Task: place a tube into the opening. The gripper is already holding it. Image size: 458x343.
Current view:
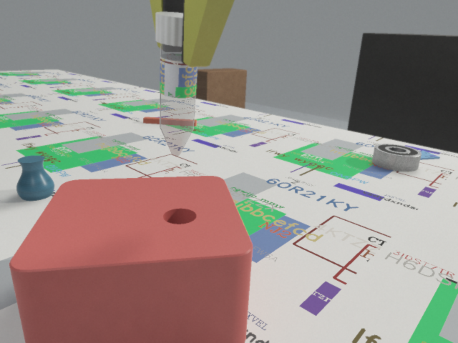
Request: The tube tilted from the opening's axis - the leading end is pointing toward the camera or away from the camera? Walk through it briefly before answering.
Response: If it were straight, the tube would be seen about 72° from end-on
It's seen about 64° from end-on
Its back end leans 72 - 64 = 8° toward the camera, so its leading end points away from the camera
=> away

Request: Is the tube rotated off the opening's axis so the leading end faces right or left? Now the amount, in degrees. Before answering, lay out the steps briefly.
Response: Leading end at (175, 154)
50 mm back along its center line: (180, 16)
If it were straight, that would be at (174, 15)
The difference has a component of 6.3 px right
At about 3.05 px/mm, that's 6.3 / 3.05 = 2.1 mm
Its back end leans asin(2.1 / 50) = 2° that way, so its leading end points left
=> 2° left

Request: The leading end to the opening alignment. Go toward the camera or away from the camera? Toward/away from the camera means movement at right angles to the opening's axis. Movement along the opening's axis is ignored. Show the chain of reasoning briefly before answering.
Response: Leading end at (175, 154), opening at (179, 216)
Gap along the axis ≈ 26.2 mm
Pushed straight in, it lands at (176, 214)
Its miss has a component of 2.0 px away from the camera
Scale that way ≈ 1.14 px/mm
Offset = 2.0 / 1.14 = 1.8 mm
=> toward

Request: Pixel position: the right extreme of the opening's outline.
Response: (196, 215)

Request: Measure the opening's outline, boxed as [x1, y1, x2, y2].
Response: [163, 208, 196, 224]

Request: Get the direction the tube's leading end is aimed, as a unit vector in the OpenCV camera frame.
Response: [-0.11, 0.88, 0.47]

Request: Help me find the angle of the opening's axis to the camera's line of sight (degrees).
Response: 62

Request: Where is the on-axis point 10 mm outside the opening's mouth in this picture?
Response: (179, 193)

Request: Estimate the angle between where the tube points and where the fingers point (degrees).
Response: 0
